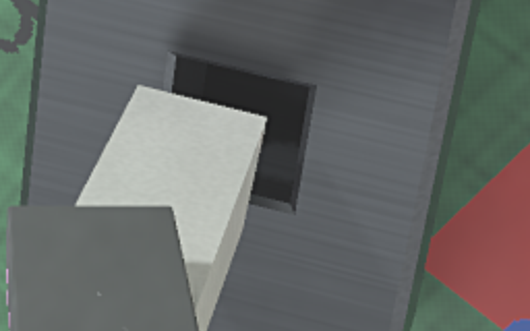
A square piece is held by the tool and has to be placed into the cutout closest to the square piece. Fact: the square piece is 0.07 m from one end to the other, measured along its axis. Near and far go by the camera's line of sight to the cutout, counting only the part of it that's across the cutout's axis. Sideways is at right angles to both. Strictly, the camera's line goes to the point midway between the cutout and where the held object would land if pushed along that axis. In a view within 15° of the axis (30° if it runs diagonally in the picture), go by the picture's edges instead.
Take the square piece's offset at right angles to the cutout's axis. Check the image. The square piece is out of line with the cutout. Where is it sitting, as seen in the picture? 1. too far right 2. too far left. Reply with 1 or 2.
2
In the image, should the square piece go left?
No
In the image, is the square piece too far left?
Yes
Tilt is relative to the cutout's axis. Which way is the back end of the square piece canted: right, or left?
It's canted right.
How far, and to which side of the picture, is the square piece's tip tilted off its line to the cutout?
2.6° to the left
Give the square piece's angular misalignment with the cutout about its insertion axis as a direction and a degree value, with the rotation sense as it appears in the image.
clockwise 2.7 deg
